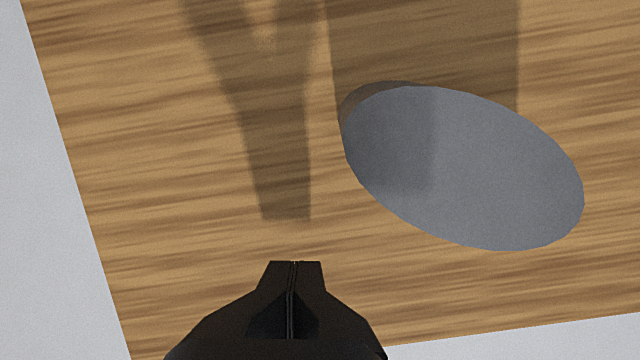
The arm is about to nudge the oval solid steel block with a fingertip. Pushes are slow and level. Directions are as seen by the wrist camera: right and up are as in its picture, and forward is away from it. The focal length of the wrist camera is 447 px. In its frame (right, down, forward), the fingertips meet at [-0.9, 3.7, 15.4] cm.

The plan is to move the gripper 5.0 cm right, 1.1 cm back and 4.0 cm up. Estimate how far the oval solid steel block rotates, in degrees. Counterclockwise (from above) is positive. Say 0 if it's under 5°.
40
